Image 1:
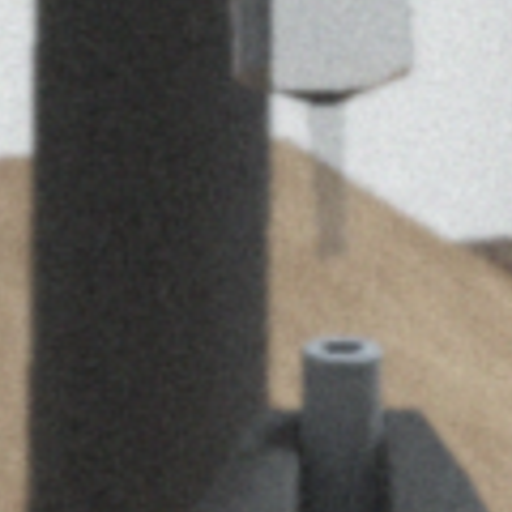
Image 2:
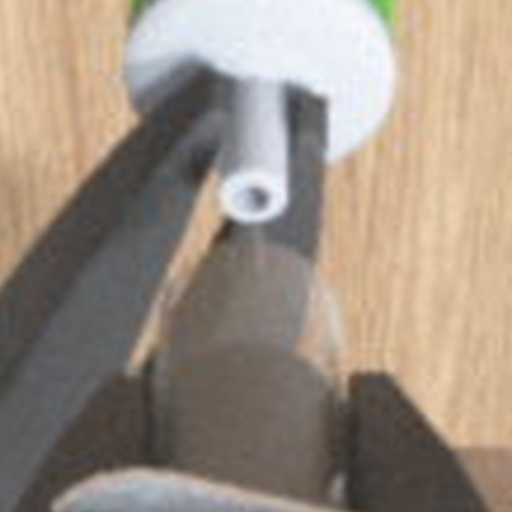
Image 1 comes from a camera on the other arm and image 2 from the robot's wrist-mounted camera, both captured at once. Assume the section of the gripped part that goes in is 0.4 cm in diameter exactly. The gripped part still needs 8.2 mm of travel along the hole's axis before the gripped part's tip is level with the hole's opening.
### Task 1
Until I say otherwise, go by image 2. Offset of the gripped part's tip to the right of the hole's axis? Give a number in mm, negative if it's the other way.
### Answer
-0.3

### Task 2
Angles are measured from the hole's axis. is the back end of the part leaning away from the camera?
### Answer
no

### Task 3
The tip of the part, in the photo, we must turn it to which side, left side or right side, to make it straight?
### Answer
right

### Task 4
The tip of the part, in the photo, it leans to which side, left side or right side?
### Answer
left

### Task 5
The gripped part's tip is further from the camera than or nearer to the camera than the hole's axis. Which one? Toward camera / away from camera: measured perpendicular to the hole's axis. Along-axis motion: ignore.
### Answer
Nearer

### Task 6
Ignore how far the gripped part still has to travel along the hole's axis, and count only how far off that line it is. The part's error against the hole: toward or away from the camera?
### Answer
Toward

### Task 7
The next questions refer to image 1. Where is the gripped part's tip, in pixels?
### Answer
(332, 260)

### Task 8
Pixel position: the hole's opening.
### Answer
(341, 347)

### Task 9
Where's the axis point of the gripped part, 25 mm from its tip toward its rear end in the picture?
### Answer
(322, 17)

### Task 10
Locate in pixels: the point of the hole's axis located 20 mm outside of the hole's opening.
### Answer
(341, 148)

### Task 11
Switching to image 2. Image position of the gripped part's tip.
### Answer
(247, 233)

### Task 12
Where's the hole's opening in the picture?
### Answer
(251, 198)

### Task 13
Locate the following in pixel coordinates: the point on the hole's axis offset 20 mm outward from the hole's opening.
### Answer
(244, 330)

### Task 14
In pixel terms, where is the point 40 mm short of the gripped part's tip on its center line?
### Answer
(249, 437)

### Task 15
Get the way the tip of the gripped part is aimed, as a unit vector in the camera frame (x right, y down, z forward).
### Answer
[0.01, -0.32, 0.95]

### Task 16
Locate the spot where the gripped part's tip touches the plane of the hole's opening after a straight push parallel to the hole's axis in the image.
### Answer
(249, 181)

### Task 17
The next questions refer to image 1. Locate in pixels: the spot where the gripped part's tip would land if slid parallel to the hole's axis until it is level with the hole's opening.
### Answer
(332, 339)

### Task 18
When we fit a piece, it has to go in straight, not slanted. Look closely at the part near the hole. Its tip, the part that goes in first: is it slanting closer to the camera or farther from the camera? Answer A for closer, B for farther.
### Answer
A

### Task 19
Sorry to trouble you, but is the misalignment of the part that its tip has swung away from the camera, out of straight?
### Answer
No
